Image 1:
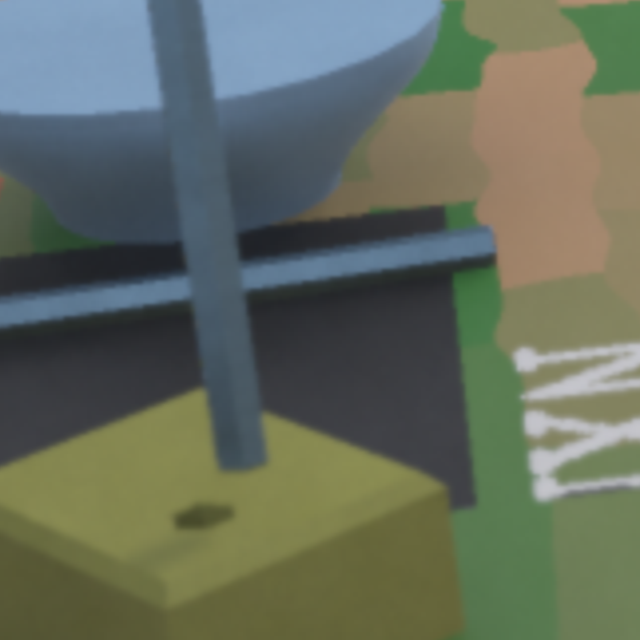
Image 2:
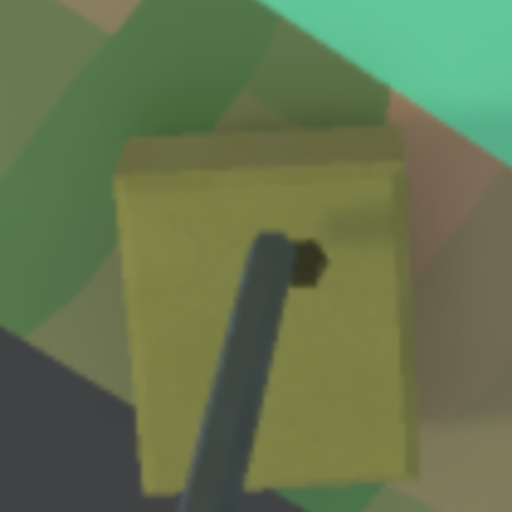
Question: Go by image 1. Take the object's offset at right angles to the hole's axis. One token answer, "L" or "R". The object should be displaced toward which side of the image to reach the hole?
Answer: L
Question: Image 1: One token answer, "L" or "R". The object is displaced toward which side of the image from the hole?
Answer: R
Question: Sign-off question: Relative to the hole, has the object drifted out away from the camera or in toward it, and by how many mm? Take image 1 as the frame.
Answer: In toward the camera, 1 mm
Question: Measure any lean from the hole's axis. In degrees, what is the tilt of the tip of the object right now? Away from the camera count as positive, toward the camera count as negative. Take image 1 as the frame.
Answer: -7°
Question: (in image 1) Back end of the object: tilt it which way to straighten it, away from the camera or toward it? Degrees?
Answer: Toward the camera, 7°
